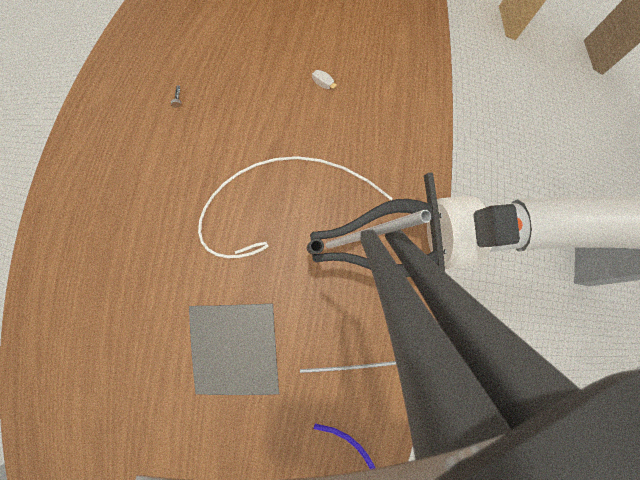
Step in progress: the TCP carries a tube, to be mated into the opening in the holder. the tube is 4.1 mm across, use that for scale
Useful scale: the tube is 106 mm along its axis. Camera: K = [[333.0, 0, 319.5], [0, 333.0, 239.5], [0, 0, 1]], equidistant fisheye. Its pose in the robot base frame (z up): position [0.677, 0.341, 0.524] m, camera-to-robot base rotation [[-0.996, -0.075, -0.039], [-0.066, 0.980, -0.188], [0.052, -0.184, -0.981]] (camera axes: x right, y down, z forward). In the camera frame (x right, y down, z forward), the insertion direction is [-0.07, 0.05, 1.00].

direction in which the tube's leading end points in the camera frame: [-0.27, 0.10, 0.96]
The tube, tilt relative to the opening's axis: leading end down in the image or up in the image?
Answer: down
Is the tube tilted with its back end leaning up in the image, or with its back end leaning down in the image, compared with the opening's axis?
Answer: up
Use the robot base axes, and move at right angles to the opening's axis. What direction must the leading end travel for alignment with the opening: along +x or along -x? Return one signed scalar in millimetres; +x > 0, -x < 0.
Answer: 3.4
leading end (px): (328, 244)
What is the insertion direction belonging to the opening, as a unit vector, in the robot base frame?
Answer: [0.03, -0.13, -0.99]
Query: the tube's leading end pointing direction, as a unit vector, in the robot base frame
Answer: [0.22, -0.06, -0.97]
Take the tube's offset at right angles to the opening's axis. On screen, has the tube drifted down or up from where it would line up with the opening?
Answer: Down
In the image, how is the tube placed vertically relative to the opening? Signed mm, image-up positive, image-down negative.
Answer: -1.6 mm
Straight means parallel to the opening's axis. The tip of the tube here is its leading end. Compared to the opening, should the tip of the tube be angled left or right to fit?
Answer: Right.
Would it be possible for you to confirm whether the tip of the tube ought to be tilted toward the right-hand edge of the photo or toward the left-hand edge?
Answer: It ought to be tilted toward the right-hand edge.
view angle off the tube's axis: 18°
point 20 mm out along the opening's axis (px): (318, 245)
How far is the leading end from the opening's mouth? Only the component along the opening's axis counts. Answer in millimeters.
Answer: Can't tell exactly from nearly end-on: about 62 to 90 mm. A look from the side would help.
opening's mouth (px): (316, 246)
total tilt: 12°
